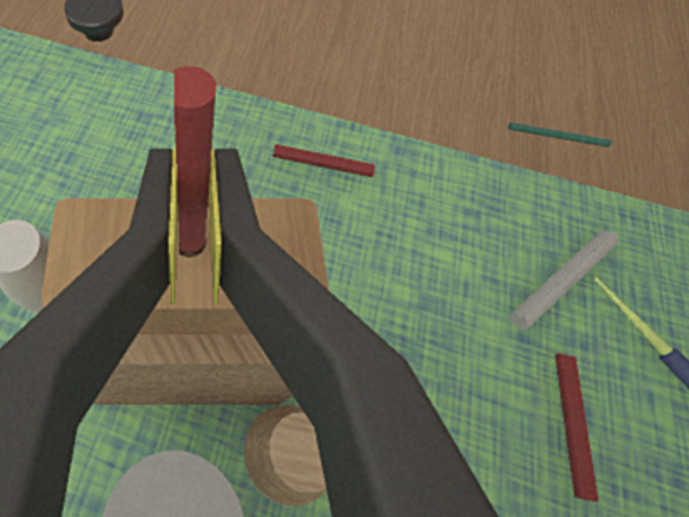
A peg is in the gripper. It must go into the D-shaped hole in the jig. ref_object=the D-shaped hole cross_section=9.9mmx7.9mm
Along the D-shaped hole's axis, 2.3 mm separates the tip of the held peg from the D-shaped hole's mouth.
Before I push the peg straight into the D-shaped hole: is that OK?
Yes. It's lined up and straight, so push it straight in.
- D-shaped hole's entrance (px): [189, 240]
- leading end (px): [189, 236]
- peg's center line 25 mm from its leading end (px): [189, 195]
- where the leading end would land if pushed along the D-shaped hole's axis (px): [189, 239]
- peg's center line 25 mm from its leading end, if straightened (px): [189, 195]
